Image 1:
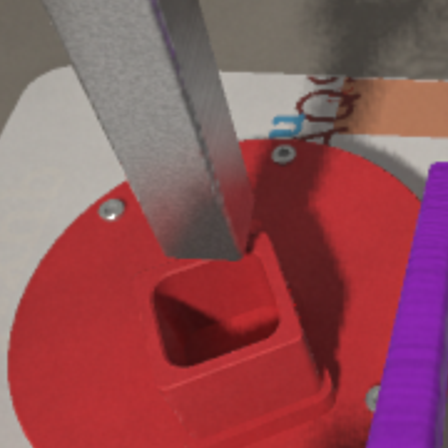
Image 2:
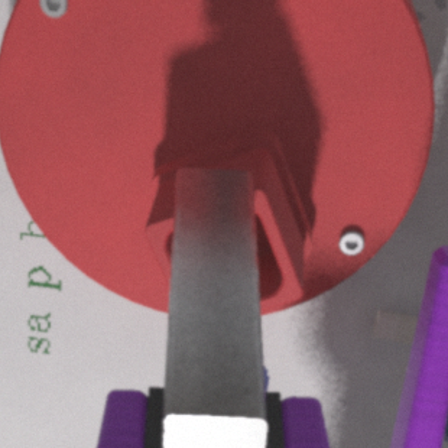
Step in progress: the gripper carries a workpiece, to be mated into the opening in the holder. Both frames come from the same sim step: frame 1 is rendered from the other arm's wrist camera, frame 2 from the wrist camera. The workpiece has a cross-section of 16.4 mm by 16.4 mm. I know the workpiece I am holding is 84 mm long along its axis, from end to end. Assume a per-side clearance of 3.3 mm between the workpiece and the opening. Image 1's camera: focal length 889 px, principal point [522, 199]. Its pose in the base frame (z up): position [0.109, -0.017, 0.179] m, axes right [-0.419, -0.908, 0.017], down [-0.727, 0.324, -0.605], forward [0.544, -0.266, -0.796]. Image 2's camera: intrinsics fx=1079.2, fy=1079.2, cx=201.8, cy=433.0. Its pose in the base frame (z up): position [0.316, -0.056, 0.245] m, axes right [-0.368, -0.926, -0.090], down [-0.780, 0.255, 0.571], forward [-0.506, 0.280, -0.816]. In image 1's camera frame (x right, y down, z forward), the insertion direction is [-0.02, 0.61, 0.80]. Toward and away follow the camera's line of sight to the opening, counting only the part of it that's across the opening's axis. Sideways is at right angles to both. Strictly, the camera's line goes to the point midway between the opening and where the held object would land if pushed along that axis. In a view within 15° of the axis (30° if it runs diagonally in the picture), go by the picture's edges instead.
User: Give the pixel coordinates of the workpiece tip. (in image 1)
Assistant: [210, 225]
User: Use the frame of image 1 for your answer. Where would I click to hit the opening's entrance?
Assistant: [215, 305]
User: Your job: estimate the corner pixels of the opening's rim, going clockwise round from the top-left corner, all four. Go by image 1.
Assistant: [147, 281], [256, 244], [285, 329], [169, 372]
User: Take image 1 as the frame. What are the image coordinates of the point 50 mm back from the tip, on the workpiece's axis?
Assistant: [151, 70]
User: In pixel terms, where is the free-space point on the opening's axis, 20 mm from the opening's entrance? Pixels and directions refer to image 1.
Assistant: [187, 250]
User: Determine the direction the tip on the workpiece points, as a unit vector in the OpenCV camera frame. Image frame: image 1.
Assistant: [-0.10, 0.54, 0.84]
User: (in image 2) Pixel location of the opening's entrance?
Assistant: [224, 263]
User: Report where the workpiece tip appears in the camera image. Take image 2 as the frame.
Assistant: [213, 203]
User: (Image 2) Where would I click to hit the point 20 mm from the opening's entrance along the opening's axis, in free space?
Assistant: [217, 304]
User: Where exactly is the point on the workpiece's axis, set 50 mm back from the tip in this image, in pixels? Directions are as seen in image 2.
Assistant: [212, 334]
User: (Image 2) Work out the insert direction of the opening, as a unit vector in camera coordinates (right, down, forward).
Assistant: [0.09, -0.57, 0.82]
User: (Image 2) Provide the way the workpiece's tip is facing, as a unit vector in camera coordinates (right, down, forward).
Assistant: [0.01, -0.64, 0.77]
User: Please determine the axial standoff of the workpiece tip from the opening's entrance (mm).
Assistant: 5 mm
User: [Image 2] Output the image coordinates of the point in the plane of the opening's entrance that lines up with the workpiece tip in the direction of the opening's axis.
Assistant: [214, 194]
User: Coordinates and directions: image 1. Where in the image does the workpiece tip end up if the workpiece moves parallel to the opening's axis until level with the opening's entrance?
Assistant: [216, 239]
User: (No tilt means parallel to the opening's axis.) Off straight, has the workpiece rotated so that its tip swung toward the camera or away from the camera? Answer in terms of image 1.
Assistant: Away from the camera
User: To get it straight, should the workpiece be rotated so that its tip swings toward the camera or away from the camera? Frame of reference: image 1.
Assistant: Toward the camera
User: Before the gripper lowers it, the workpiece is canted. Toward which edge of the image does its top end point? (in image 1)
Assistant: Right
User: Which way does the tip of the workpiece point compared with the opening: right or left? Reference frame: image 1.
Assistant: Left
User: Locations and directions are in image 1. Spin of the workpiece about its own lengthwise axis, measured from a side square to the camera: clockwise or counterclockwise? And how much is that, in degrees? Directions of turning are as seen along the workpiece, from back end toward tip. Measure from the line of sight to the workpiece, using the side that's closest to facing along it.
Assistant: clockwise, 26.9 deg
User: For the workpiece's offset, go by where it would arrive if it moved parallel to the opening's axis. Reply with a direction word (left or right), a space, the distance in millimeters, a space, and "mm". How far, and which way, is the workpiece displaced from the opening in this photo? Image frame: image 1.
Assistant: right 6 mm
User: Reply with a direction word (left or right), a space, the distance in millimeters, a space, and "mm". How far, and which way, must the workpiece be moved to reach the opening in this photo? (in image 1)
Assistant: left 6 mm
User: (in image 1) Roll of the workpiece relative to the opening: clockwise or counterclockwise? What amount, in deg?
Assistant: clockwise, 24.4 deg
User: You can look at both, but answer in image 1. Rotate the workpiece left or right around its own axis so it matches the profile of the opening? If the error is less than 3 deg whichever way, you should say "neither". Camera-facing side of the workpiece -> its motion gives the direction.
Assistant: right
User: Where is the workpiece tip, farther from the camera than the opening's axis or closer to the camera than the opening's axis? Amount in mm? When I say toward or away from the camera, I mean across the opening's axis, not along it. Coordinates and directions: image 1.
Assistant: farther, 16 mm
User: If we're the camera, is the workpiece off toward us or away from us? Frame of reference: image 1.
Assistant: away from us
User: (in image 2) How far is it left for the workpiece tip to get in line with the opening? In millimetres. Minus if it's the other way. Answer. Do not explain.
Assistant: -5
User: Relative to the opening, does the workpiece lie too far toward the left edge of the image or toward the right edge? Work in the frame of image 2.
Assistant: It lies too far toward the left edge.
